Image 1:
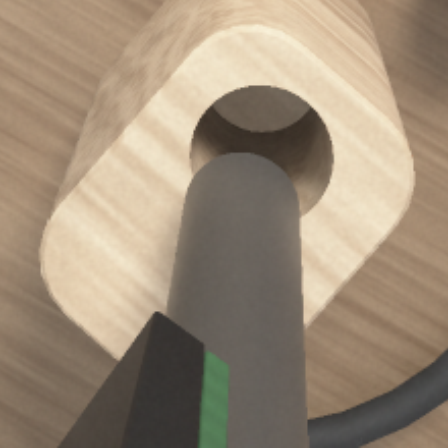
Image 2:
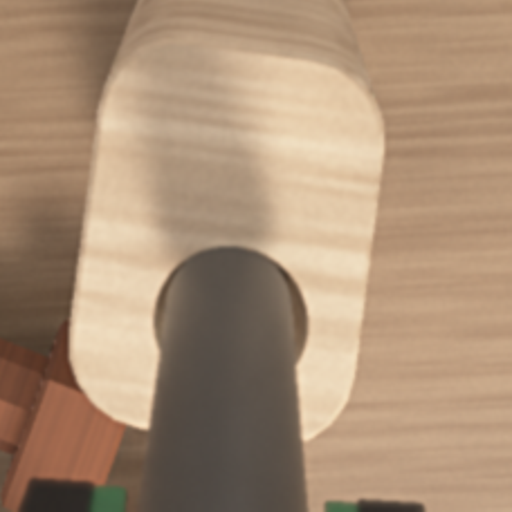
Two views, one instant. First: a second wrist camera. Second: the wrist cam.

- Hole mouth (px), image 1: (261, 156)
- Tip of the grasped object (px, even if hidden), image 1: (242, 204)
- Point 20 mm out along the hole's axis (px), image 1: (261, 226)
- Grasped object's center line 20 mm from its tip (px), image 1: (236, 286)
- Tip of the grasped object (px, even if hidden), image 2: (228, 303)
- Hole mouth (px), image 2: (230, 323)
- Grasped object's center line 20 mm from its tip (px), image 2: (226, 385)
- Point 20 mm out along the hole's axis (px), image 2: (227, 408)
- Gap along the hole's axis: 5.3 mm
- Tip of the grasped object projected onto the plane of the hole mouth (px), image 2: (229, 284)
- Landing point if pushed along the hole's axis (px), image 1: (242, 186)
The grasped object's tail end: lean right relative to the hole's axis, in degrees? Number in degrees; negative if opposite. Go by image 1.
-1
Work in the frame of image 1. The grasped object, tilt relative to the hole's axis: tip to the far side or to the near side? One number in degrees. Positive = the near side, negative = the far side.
1
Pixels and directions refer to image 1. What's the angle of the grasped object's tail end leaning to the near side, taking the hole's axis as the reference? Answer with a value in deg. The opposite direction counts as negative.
-1
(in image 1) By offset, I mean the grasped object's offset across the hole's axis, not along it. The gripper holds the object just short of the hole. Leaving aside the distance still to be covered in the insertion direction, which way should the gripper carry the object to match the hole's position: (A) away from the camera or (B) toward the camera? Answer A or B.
B
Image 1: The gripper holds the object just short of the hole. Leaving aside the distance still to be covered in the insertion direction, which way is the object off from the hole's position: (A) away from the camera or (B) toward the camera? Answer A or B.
A
